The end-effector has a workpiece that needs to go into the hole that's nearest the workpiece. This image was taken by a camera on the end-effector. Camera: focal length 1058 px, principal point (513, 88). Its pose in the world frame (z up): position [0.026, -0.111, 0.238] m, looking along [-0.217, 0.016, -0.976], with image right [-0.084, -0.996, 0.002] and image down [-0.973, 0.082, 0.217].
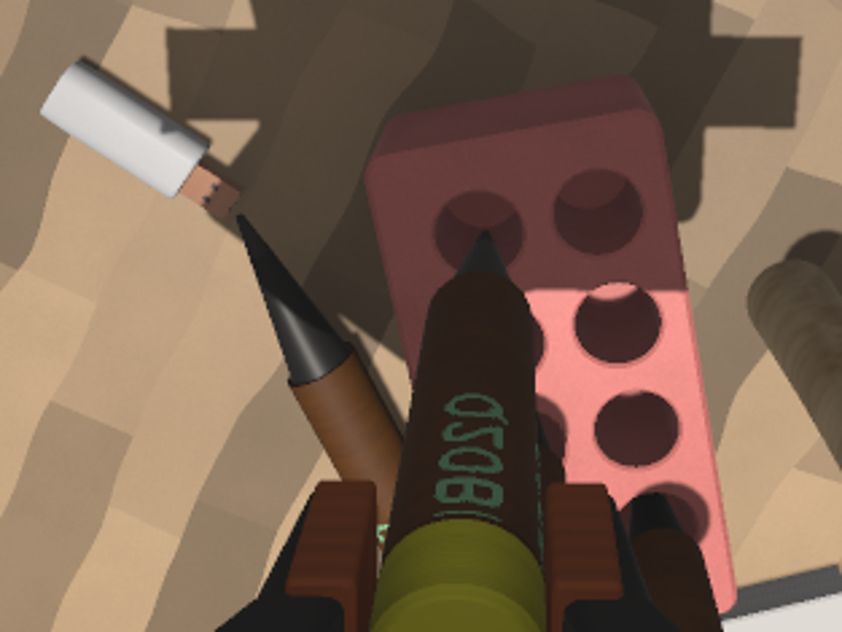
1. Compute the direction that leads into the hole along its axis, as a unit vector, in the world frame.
[0.00, 0.00, -1.00]

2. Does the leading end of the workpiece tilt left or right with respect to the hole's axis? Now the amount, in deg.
0.0 degrees

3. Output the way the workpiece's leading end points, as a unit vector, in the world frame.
[0.00, 0.00, -1.00]

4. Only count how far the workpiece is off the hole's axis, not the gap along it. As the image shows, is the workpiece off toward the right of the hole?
Yes

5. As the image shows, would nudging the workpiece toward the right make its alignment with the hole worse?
Yes

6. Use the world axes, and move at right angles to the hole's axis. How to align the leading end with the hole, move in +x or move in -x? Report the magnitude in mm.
-x, 1.0 mm

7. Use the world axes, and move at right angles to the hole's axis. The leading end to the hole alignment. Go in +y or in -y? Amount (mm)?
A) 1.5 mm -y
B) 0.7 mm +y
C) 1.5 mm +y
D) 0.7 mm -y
C

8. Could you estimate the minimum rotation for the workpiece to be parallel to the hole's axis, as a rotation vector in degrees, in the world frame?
[0, 0, 0]

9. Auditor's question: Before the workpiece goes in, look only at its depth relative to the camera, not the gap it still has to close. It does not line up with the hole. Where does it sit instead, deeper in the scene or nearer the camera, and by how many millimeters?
Nearer the camera, 1.2 mm

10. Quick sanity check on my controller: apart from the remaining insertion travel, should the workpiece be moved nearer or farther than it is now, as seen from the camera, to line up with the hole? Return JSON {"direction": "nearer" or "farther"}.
{"direction": "farther"}

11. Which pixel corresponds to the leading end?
(485, 233)

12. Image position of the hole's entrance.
(478, 235)

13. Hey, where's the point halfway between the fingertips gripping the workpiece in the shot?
(461, 570)

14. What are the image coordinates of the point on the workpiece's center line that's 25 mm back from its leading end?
(482, 282)

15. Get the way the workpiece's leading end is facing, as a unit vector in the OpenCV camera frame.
[0.00, -0.22, 0.98]

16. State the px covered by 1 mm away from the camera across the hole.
4.6

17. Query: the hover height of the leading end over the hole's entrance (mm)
1.8 mm

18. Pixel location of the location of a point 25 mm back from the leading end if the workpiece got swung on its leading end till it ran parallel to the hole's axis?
(482, 282)

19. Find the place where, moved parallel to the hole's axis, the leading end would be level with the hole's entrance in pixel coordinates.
(485, 230)

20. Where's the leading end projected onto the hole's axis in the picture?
(478, 238)
